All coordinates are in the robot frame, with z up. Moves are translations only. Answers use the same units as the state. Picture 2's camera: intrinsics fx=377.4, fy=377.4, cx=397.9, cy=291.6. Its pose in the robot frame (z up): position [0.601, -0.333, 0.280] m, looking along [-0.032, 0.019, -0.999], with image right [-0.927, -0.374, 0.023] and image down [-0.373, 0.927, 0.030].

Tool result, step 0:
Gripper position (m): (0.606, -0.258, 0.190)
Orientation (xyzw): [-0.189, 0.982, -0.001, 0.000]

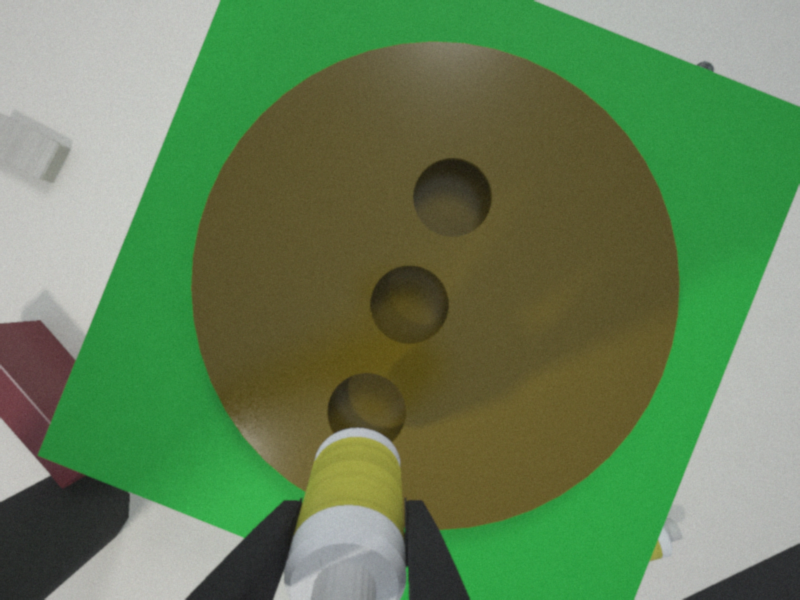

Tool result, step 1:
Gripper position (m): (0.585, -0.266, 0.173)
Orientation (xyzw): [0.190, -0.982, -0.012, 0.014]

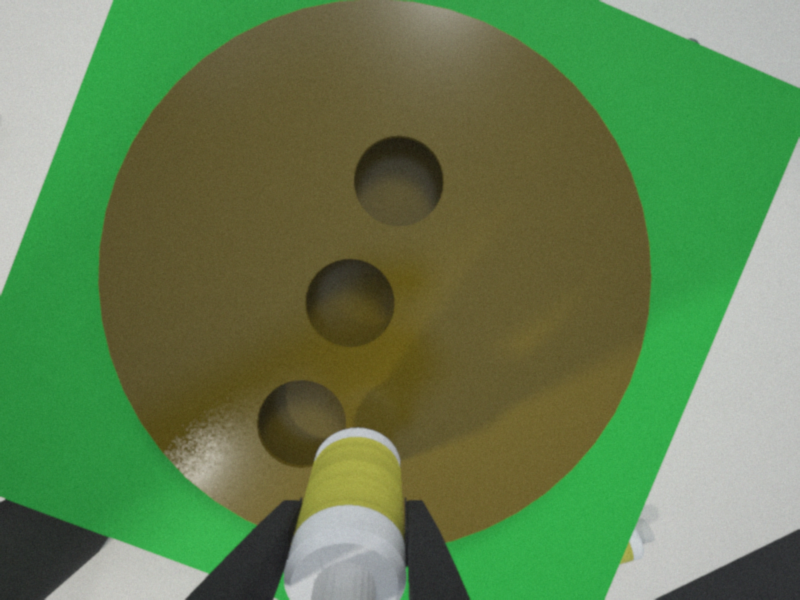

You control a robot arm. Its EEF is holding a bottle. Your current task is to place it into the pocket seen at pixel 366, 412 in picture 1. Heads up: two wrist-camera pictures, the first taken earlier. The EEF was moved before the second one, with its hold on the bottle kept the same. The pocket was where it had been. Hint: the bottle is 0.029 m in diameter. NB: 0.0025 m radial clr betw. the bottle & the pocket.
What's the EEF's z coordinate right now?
0.173 m
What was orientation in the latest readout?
[0.190, -0.982, -0.012, 0.014]
